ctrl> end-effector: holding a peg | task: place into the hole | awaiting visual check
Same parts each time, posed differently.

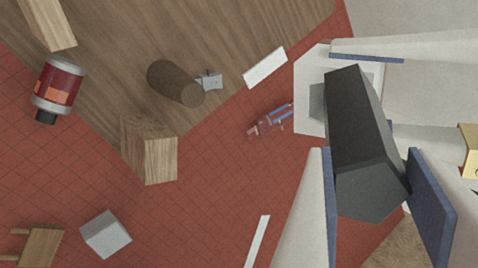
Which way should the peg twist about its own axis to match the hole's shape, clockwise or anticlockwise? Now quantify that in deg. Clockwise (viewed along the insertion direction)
clockwise, 1°

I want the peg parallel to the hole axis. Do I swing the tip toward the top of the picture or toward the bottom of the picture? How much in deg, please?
down, 1°

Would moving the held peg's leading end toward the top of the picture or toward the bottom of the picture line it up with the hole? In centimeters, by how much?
down, 1.0 cm
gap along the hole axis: 0.4 cm

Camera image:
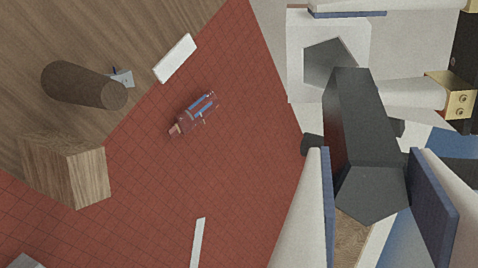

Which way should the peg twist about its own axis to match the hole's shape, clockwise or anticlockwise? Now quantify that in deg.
anticlockwise, 20°

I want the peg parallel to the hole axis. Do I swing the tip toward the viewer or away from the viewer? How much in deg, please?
toward, 1°

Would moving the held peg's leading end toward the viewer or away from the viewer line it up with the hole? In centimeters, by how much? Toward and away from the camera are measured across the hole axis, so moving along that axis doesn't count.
toward, 0.9 cm
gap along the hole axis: 1.1 cm

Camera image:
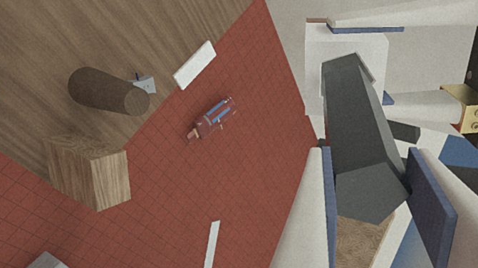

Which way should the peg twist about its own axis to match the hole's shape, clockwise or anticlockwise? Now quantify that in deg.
0°

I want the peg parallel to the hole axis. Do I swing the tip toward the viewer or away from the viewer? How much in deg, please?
0°

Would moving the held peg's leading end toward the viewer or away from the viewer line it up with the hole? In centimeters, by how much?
0.0 cm
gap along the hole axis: 1.1 cm

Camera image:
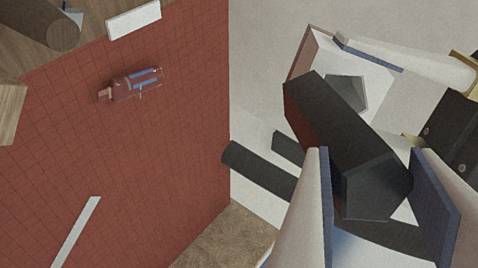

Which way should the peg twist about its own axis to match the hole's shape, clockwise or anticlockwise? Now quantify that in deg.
clockwise, 25°

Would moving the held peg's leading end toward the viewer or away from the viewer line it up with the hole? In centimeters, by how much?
away, 0.8 cm
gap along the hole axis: 0.2 cm

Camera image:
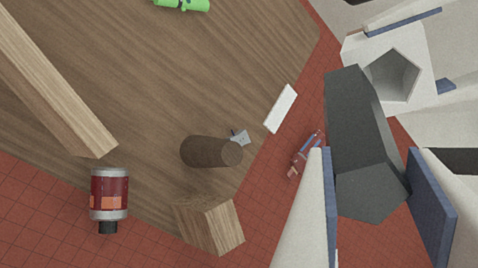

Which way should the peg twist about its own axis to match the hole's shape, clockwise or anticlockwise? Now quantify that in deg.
anticlockwise, 20°

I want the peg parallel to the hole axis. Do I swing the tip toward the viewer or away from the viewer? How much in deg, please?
away, 3°

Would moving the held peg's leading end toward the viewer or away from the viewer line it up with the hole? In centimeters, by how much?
toward, 0.2 cm
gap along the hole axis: 1.0 cm

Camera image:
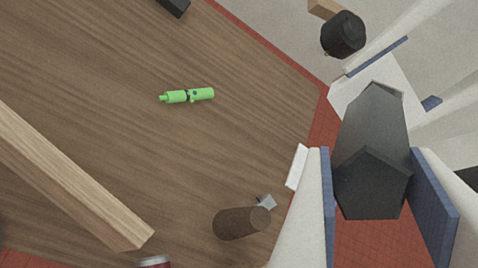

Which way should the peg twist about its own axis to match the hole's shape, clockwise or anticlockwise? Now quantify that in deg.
anticlockwise, 9°

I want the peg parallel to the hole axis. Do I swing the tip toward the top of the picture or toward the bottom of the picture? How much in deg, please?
down, 1°

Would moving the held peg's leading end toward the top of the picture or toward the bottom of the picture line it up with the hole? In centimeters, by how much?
down, 0.3 cm

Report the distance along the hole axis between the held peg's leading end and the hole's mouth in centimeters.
Unclear from nearly end-on: about 1 to 3.1 cm. A side view would help.

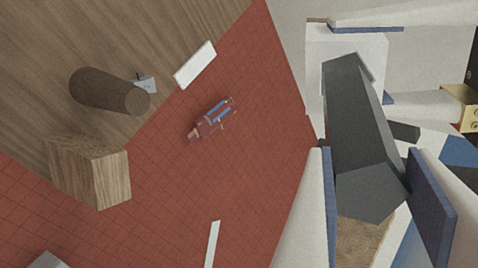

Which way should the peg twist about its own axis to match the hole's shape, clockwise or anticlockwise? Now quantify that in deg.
0°

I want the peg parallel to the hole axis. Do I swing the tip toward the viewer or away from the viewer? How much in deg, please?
0°
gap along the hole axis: 1.2 cm

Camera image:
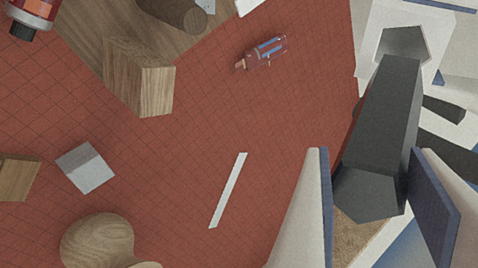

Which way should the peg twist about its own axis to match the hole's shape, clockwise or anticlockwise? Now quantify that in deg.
anticlockwise, 12°

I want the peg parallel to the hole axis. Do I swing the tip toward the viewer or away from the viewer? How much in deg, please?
toward, 2°

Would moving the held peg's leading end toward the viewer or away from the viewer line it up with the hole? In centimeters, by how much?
toward, 0.4 cm
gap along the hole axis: 2.1 cm
